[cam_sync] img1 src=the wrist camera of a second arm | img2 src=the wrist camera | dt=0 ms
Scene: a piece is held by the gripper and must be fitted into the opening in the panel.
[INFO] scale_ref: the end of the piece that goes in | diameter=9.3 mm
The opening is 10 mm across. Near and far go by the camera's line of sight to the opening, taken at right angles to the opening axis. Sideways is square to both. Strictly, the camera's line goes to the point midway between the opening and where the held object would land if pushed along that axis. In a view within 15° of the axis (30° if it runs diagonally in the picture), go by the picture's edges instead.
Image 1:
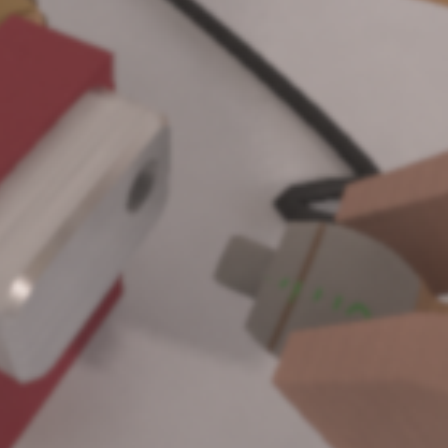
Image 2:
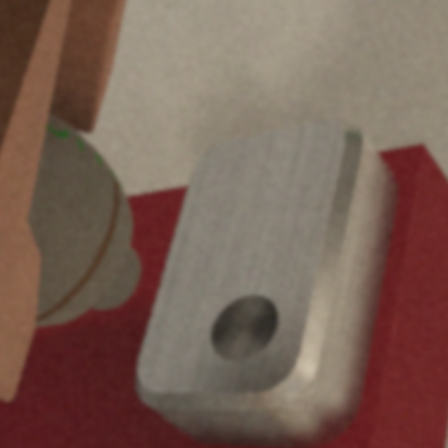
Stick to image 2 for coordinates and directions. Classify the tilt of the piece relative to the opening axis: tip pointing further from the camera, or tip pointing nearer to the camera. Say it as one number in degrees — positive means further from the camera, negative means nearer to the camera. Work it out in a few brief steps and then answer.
Tip at [116, 280]
10 mm back along its center line: [62, 247]
If it were straight, that would be at [69, 240]
The difference has a component of 0.4 px further from the camera
At about 4.84 px/mm, that's 0.4 / 4.84 = 0.1 mm
Its tail end leans asin(0.1 / 10) = 1° that way, so its tip points nearer to the camera
=> -1
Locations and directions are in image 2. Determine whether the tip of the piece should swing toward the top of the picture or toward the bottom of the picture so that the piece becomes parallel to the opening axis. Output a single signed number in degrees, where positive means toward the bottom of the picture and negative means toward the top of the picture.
7
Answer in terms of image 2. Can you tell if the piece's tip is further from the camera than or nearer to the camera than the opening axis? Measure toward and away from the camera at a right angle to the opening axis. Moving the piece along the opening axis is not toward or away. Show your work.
Image 2: tip at [116, 280], opening at [243, 327]
Image 1: tip at [222, 256], opening at [142, 186]
Let g be the gap along the axis, d the offset away from image 2's camera, and s the offset downward in image 2
s ≈ 6.5 mm
In image 2 it looks 15.6 mm out along the axis: 0.68 g + 0.74 d - 0.03 s = 15.6
In image 1 it looks 5.0 mm across the axis (down is positive): 0.95 d - 0.31 s = 5.0
Solving: g = 15.2 mm, d = 7.4 mm
=> further
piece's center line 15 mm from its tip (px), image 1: [304, 291]
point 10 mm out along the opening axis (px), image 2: [203, 290]
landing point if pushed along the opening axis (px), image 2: [180, 335]
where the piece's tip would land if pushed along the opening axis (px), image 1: [144, 219]
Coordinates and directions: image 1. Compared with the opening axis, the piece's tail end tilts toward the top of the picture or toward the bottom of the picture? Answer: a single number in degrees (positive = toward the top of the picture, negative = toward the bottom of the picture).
2
